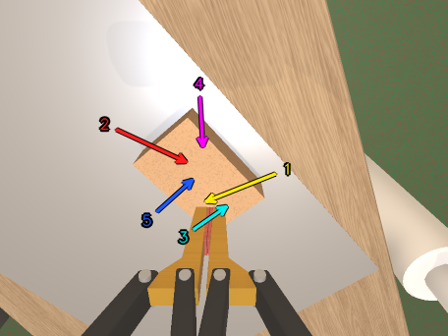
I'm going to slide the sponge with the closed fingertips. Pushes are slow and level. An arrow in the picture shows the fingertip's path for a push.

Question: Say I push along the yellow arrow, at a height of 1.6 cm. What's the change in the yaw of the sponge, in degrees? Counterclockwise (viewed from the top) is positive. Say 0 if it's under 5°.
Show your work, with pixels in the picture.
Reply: The push goes from (274, 174) to (206, 201).
In the picture, it goes mostly left.
The center of mass is at (201, 173).
The push's line passes below the center of mass.
Pushing left, below the center of mass, turns it clockwise.
Answer: -42
